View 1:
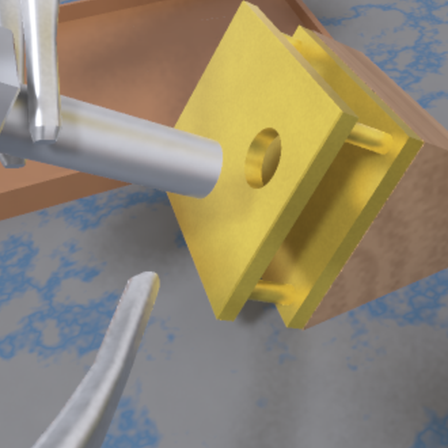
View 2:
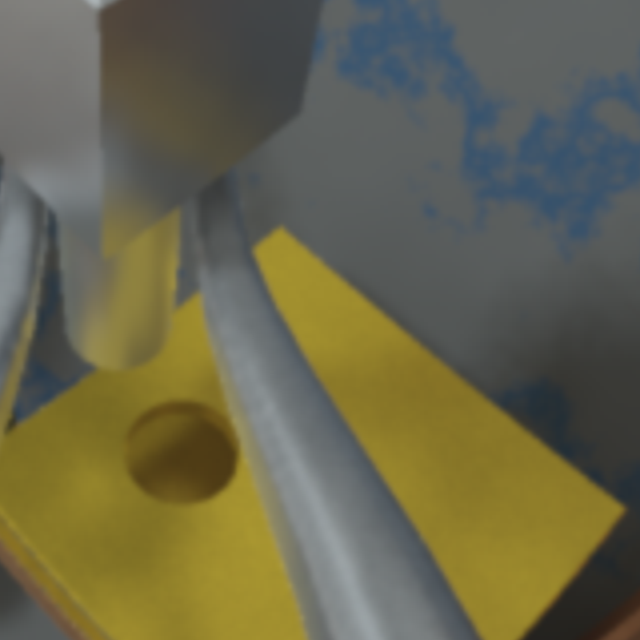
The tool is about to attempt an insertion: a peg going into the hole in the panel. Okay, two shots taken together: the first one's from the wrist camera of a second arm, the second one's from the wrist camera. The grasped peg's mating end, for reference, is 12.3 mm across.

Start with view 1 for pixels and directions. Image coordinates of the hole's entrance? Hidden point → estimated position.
(262, 157)

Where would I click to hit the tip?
(206, 169)

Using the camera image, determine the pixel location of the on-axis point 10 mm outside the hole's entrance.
(226, 147)

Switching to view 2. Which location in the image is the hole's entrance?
(182, 451)

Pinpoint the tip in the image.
(118, 322)

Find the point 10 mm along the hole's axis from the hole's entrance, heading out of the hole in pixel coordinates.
(186, 424)

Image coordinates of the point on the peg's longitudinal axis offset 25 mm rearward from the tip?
(119, 210)

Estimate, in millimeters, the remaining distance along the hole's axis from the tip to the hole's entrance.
19 mm

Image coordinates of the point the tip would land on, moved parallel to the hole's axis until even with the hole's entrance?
(118, 385)

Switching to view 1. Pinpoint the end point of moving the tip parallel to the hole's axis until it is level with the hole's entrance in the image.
(281, 188)

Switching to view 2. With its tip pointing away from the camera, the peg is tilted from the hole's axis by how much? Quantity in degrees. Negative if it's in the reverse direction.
0

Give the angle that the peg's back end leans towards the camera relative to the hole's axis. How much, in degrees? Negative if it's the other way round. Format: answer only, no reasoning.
0

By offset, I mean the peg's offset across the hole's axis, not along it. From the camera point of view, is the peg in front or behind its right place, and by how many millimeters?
Behind, 9 mm

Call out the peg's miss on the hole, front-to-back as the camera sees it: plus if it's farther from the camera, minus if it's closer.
+9 mm

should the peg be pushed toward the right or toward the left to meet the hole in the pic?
toward the right

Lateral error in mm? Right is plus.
-9 mm

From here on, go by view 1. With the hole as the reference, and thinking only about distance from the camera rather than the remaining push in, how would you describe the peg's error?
Closer to the camera than the target

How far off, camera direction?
11 mm too close to the camera.
